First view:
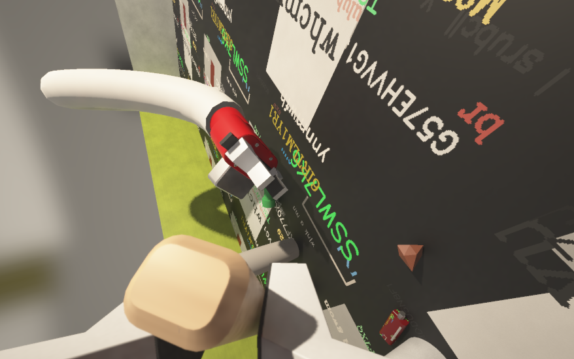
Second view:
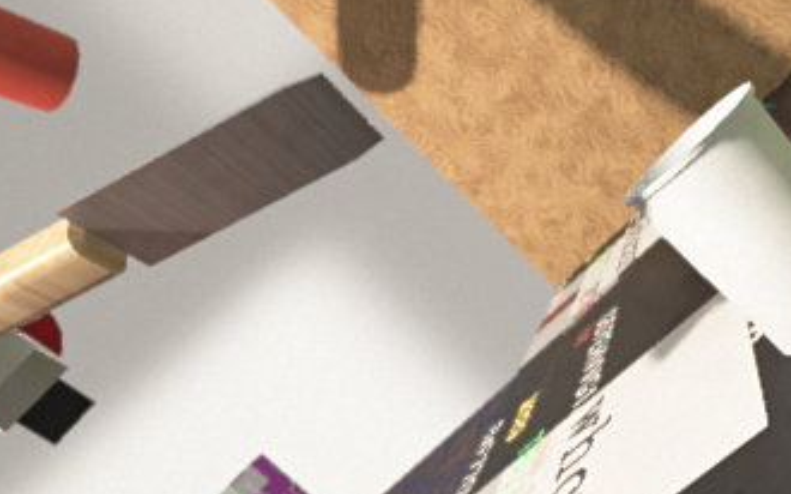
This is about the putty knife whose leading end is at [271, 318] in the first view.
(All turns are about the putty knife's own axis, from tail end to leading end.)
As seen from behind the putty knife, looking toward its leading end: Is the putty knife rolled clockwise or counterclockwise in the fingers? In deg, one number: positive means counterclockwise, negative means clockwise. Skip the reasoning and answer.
-17
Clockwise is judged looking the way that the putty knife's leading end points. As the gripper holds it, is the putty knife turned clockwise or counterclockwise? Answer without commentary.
Clockwise
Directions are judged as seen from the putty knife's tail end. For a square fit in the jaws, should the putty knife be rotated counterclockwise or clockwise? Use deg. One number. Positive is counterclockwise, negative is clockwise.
+17
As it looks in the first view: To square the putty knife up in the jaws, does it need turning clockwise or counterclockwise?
Counterclockwise
